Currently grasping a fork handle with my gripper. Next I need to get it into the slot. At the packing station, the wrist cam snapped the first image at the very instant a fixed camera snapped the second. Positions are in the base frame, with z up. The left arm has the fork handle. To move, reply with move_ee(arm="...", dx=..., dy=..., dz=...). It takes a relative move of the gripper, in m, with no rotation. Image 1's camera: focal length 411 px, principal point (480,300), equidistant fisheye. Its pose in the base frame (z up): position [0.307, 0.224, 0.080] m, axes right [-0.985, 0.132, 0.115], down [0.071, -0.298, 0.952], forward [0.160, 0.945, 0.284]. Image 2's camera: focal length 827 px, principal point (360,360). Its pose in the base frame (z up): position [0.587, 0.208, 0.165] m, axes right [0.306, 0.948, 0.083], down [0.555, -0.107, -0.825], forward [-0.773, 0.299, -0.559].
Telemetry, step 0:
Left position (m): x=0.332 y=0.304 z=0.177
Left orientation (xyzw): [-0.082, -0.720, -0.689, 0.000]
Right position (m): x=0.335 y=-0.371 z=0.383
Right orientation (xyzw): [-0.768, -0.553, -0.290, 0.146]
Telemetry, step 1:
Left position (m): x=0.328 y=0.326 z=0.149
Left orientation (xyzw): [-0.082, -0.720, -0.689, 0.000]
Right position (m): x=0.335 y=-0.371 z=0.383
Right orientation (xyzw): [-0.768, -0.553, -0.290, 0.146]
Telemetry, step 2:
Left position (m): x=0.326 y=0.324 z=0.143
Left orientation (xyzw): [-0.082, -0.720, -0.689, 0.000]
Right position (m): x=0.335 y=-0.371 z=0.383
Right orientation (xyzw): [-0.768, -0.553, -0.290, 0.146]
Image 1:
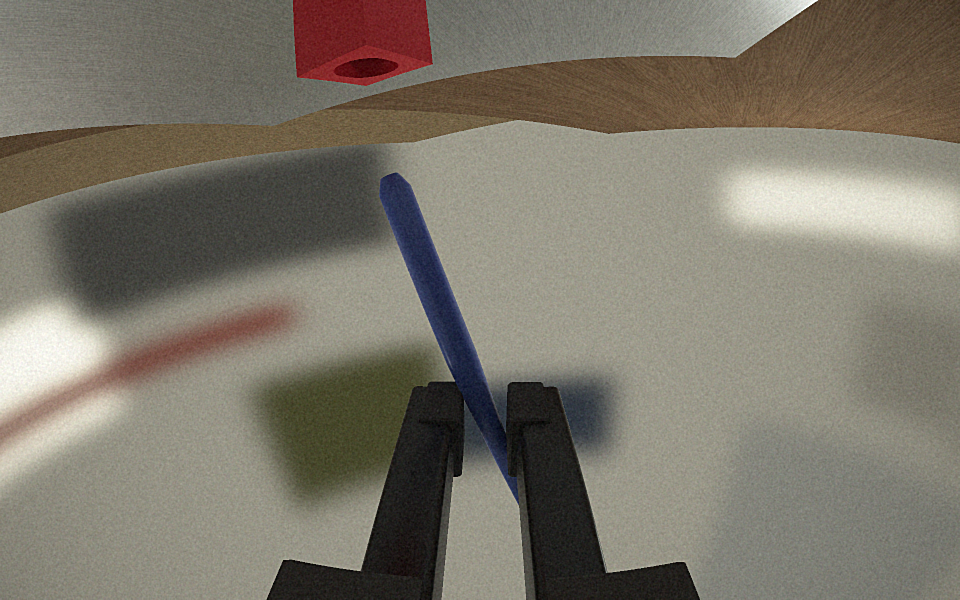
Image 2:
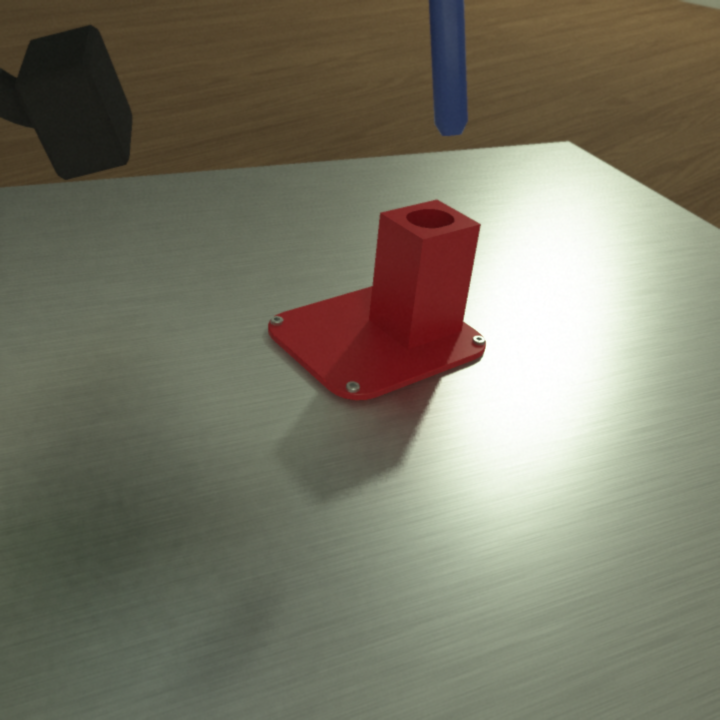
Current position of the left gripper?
x=0.326 y=0.324 z=0.143
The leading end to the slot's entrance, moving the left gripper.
move_ee(arm="left", dx=0.002, dy=-0.004, dz=-0.029)
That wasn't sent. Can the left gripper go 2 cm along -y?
move_ee(arm="left", dx=0.000, dy=-0.020, dz=0.000)
